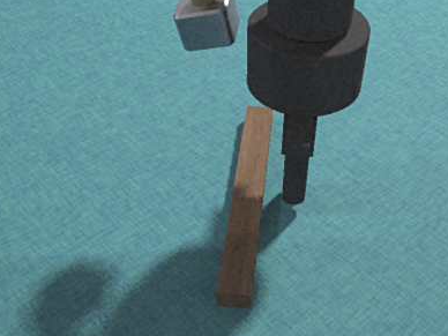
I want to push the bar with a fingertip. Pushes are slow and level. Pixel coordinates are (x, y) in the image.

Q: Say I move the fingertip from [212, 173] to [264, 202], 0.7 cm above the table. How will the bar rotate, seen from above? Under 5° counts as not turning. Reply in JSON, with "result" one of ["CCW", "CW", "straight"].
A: {"result": "straight"}
